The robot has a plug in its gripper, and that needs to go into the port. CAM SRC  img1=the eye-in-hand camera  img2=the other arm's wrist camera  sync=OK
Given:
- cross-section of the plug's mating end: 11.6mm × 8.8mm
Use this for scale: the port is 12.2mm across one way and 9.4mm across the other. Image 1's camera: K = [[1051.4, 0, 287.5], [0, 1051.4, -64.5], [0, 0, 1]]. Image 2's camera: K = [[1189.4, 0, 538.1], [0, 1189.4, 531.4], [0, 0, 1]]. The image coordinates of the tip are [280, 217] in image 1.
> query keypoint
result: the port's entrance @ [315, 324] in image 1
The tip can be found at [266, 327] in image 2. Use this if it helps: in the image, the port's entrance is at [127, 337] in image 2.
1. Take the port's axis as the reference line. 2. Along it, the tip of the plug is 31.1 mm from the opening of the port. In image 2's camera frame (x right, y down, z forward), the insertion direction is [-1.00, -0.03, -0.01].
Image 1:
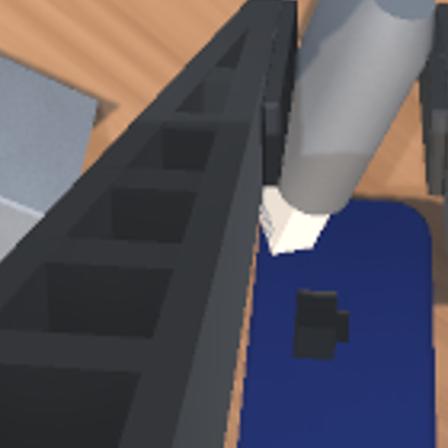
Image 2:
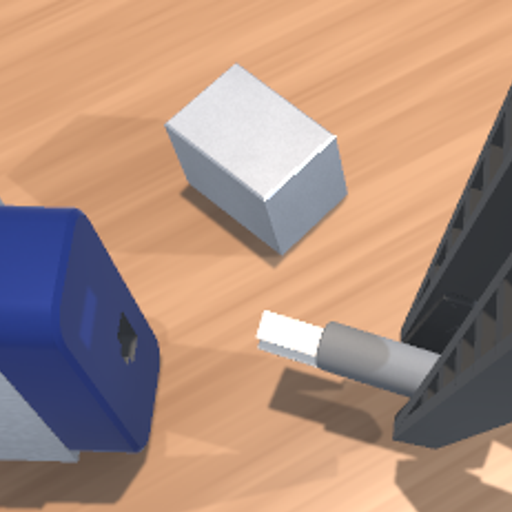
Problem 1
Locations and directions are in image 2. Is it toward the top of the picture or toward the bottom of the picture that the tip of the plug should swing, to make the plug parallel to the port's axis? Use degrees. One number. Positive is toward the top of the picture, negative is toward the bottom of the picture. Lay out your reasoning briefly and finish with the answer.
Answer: Tip at [266, 327]
30 mm back along its center line: [387, 364]
If it were straight, that would be at [394, 331]
The difference has a component of 33.5 px toward the bottom of the picture
At about 4.31 px/mm, that's 33.5 / 4.31 = 7.8 mm
Its tail end leans asin(7.8 / 30) = 15° that way, so its tip points toward the top of the picture
Answer: -15
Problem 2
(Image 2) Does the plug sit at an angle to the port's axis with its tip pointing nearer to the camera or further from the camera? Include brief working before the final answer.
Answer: If it were straight, the plug would be seen about 78° from end-on
It's seen about 72° from end-on
Its tail end leans 78 - 72 = 6° nearer to the camera, so its tip points further from the camera
Answer: further
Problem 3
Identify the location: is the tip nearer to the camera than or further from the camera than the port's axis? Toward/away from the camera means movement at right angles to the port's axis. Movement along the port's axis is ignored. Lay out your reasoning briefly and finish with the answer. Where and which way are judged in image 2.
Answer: Image 2: tip at [266, 327], port at [127, 337]
Image 1: tip at [280, 217], port at [315, 324]
Let g be the gap along the axis, d the offset away from image 2's camera, and s the offset downward in image 2
s ≈ -3.5 mm
In image 2 it looks 31.0 mm out along the axis: 0.95 g + 0.32 d = 31.0
In image 1 it looks 15.5 mm out along the axis: 0.41 g + 0.83 d + 0.38 s = 15.5
Solving: g = 31.0 mm, d = 5.0 mm
Answer: further
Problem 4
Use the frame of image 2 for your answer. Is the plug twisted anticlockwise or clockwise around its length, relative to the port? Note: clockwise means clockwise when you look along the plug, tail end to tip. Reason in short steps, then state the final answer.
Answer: Across its tip, its midline runs from [261, 345] to [272, 309]
Matched to the port, that would run from [259, 342] to [273, 311]
So it's rolled about 22° anticlockwise
Answer: anticlockwise
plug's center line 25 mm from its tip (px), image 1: [324, 125]
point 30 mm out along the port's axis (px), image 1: [314, 238]
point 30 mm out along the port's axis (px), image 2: [257, 341]
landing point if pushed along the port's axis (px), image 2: [134, 322]
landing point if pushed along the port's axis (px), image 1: [285, 307]
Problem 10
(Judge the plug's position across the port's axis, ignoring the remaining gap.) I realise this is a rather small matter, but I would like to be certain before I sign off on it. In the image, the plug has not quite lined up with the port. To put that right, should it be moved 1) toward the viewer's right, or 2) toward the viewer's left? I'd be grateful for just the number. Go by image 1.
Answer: 1
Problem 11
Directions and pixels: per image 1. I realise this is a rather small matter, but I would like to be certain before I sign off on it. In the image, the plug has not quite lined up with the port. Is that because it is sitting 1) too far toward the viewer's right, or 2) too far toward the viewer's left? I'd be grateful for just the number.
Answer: 2
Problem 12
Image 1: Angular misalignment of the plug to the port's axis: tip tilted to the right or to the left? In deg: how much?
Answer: 16 degrees left
